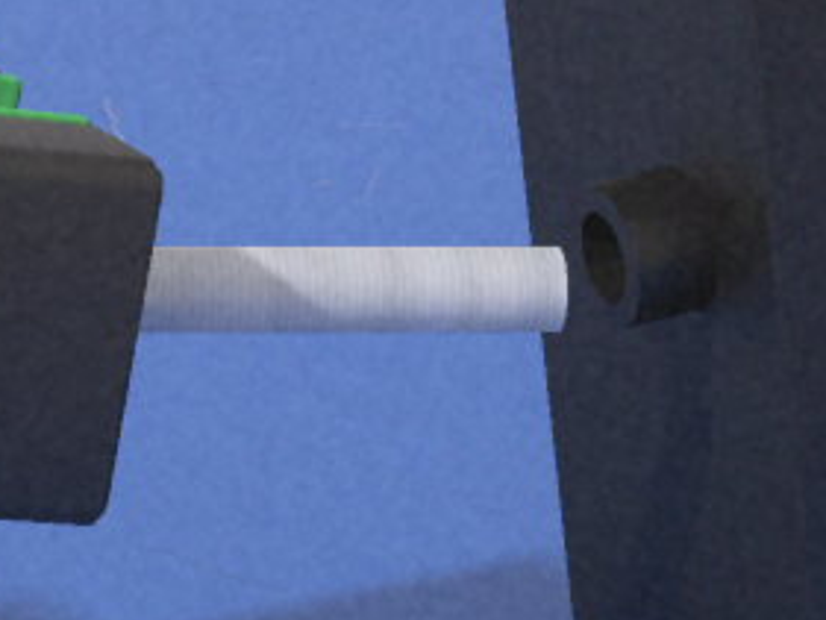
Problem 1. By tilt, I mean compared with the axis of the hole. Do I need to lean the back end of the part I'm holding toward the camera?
Yes.
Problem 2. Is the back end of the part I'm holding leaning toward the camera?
No.
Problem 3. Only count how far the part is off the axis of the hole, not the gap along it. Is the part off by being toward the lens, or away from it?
Toward the lens, 2.6 mm.
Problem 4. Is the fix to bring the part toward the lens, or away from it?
Away from the lens, 2.6 mm.
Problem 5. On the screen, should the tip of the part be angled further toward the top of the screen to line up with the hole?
Yes
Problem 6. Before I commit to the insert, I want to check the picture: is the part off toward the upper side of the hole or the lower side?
It's off toward the lower side in the picture.
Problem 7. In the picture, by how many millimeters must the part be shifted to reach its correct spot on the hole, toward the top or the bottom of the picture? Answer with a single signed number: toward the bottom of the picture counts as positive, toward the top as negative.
-1.2 mm
